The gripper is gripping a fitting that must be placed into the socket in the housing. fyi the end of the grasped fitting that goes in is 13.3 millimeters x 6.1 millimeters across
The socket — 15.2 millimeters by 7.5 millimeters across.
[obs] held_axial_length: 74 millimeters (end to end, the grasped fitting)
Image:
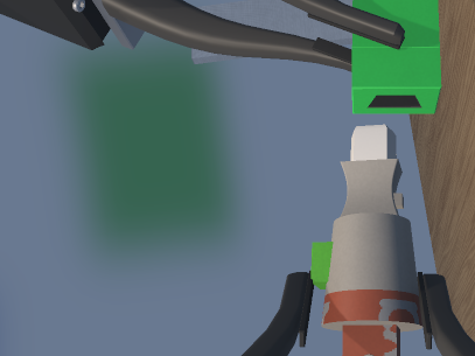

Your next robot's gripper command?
Turn the fitting 9.1° clockwise, as seen from its tail end. Move the fitting 7 mm right and 3 mm towards the camera. Then guide it straight in.
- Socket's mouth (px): (395, 101)
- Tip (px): (372, 129)
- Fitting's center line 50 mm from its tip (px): (371, 303)
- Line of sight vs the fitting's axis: 65.8°
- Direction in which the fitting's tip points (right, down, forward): [0.02, -0.94, 0.34]
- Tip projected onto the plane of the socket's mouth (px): (372, 106)
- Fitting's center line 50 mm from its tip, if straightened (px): (371, 303)
